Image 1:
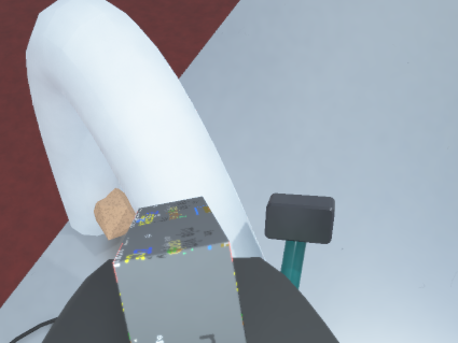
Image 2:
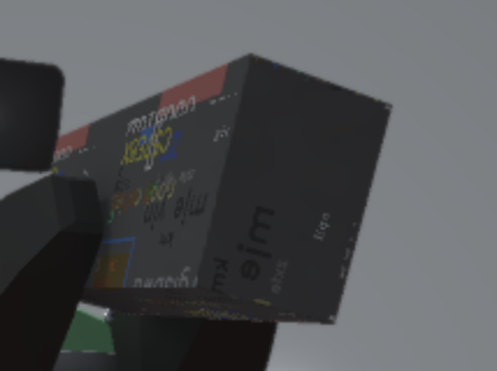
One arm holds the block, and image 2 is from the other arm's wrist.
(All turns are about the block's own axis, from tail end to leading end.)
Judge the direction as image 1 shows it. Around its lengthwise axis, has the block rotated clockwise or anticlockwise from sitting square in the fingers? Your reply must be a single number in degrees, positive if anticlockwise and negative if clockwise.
10
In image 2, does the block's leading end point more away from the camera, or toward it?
Toward
